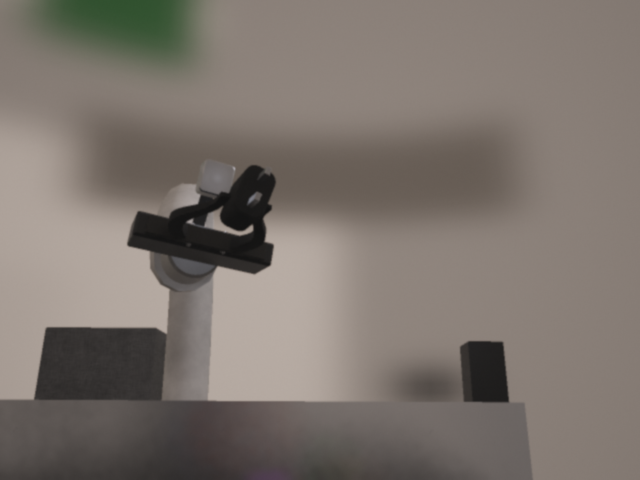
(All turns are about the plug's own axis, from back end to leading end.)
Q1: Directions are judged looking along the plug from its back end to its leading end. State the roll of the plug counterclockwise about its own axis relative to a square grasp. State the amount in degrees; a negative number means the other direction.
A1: +12
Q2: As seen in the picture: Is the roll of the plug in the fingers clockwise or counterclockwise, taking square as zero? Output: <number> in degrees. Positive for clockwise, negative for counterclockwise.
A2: +12
